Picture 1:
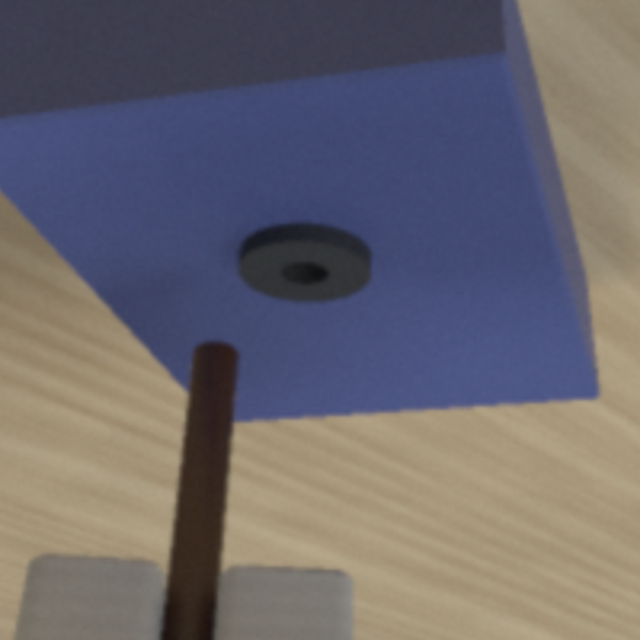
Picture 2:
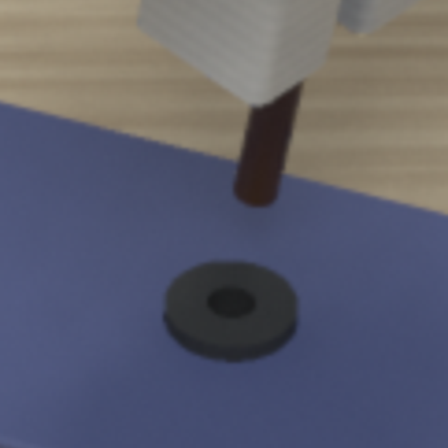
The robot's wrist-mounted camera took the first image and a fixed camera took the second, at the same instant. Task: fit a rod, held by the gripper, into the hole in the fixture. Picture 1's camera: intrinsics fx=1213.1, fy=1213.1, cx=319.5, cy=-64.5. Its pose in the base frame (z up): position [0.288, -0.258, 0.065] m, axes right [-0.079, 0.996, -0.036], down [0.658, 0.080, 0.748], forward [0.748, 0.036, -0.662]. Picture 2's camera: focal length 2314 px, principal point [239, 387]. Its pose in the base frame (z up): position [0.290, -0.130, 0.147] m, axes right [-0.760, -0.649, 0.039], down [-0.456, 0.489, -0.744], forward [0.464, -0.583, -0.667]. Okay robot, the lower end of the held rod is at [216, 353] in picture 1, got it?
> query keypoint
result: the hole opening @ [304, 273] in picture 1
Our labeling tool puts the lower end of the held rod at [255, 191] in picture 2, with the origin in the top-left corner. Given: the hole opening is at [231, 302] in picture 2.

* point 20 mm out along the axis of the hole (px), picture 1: [293, 511]
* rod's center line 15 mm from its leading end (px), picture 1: [198, 526]
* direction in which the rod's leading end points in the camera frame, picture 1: [0.02, -0.64, 0.77]
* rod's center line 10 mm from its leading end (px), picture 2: [274, 107]
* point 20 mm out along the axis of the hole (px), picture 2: [240, 116]
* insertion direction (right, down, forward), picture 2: [-0.04, 0.74, 0.67]
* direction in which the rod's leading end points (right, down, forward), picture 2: [-0.16, 0.66, 0.73]
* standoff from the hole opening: 6 mm
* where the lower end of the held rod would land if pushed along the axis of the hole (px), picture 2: [252, 247]
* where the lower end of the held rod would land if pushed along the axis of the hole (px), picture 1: [222, 286]
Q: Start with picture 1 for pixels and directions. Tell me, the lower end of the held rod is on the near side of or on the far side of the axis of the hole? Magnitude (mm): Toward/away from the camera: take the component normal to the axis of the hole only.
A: 4 mm to the far side
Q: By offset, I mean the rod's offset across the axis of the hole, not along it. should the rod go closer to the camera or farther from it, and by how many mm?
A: closer to the camera, 4 mm
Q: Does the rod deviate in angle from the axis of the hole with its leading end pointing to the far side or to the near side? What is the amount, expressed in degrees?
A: 9.0 degrees to the far side
